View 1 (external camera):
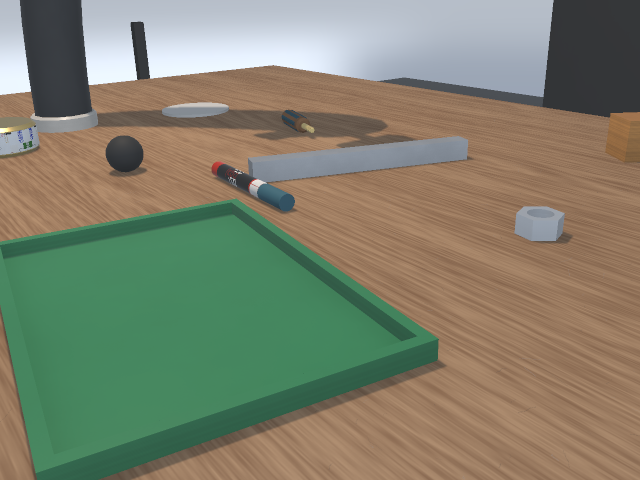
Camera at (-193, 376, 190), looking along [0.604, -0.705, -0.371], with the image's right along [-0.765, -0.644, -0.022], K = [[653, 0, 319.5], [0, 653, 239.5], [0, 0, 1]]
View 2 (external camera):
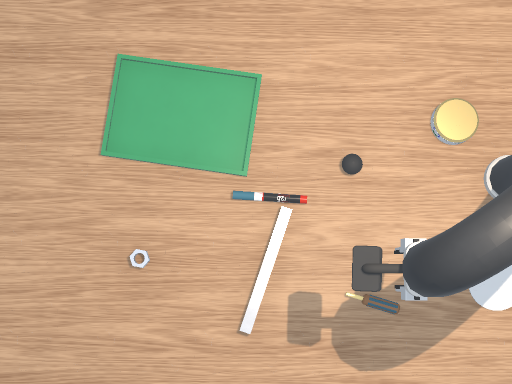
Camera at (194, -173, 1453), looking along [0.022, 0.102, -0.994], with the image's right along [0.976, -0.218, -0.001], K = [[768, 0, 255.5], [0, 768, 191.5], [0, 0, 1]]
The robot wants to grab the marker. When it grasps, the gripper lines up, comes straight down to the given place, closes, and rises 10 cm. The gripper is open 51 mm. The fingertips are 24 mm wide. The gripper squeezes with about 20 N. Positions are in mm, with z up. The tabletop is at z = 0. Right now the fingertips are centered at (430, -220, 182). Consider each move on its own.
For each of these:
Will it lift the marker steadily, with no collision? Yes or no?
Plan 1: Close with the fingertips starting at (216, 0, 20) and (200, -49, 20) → No
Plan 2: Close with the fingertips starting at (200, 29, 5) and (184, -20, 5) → No
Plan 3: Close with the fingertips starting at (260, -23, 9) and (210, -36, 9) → No
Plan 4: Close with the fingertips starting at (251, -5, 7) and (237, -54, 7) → Yes
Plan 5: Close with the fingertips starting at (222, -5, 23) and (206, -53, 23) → No
